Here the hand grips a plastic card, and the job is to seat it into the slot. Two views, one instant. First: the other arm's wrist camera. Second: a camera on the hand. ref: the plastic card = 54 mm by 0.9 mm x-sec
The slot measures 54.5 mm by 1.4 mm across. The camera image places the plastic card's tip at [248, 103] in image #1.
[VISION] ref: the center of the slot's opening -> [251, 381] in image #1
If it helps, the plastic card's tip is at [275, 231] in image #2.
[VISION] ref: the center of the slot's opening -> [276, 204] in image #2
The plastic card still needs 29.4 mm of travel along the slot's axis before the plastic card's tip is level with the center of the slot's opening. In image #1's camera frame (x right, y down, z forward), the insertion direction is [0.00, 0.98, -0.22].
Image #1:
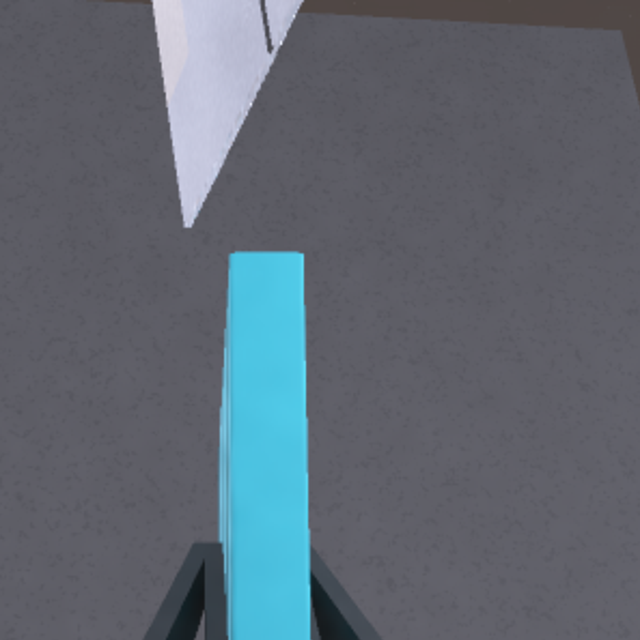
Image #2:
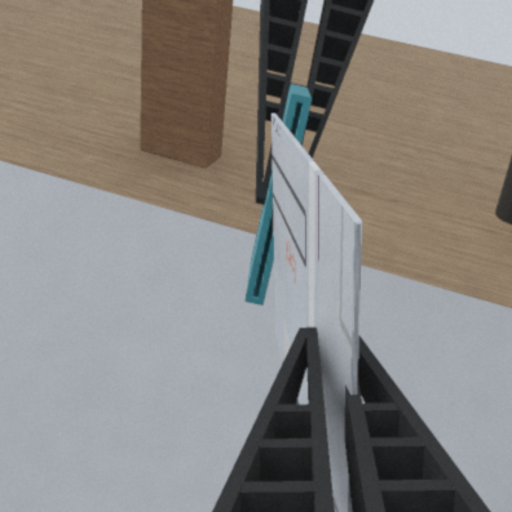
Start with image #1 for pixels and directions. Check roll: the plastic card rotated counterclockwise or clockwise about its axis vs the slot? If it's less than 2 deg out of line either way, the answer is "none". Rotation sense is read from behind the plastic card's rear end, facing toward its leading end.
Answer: Counterclockwise

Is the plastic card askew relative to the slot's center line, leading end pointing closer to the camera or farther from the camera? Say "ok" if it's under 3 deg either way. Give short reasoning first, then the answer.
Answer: Leading end at [248, 103]
10 mm back along its center line: [235, 17]
If it were straight, that would be at [248, 16]
The difference has a component of 0.2 px farther from the camera
At about 5.89 px/mm, that's 0.2 / 5.89 = 0.0 mm
Its rear end leans asin(0.0 / 10) = 0° that way
Final answer: ok

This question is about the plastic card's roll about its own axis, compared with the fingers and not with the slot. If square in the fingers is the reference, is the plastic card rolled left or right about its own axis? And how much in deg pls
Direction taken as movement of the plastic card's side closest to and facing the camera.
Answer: 0 deg

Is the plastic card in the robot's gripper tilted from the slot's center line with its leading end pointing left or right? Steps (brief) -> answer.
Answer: Leading end at [248, 103]
10 mm back along its center line: [235, 17]
If it were straight, that would be at [248, 16]
The difference has a component of 12.9 px left
At about 9.74 px/mm, that's 12.9 / 9.74 = 1.3 mm
Its rear end leans asin(1.3 / 10) = 7° that way, so its leading end points right
Final answer: Right
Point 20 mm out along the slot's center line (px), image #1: [249, 190]
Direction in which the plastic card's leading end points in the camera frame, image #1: [0.13, 0.97, -0.22]
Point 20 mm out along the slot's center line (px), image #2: [275, 222]
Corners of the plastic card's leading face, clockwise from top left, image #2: [271, 119], [275, 119], [279, 331], [275, 331]
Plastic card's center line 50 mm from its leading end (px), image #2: [309, 315]
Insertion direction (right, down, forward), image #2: [-0.01, -0.35, 0.94]
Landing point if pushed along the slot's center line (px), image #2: [276, 204]
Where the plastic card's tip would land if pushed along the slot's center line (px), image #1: [251, 380]

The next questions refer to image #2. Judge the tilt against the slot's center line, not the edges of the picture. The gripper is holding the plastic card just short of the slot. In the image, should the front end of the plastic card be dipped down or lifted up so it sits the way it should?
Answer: down
